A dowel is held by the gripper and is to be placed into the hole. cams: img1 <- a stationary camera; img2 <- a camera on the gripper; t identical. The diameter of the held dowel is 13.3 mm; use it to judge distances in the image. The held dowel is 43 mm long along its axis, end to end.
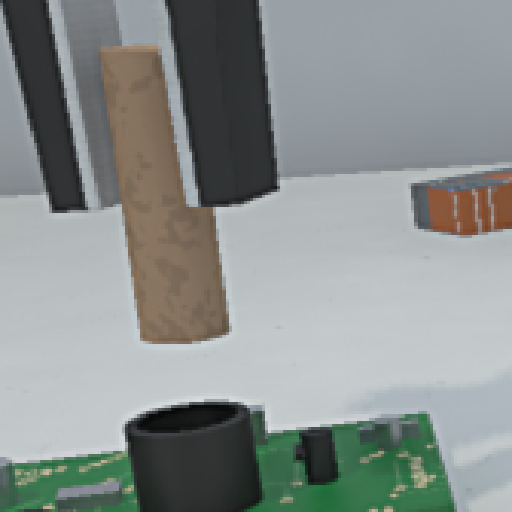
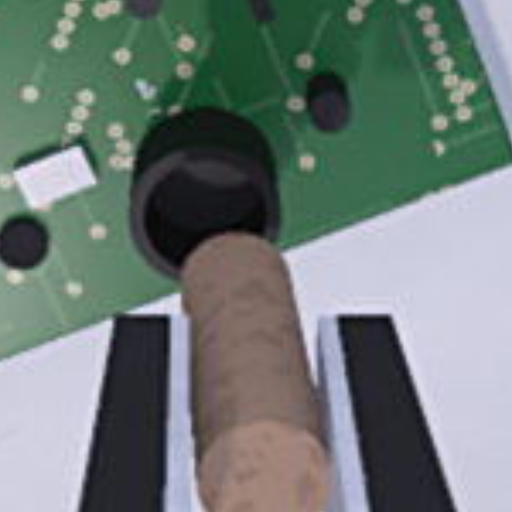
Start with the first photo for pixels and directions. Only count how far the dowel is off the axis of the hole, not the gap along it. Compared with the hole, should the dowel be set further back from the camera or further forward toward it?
Further back

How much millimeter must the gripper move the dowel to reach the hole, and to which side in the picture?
2.0 mm to the left

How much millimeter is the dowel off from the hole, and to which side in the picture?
2.0 mm to the right

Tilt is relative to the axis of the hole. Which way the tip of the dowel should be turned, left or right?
It should be turned to the right.
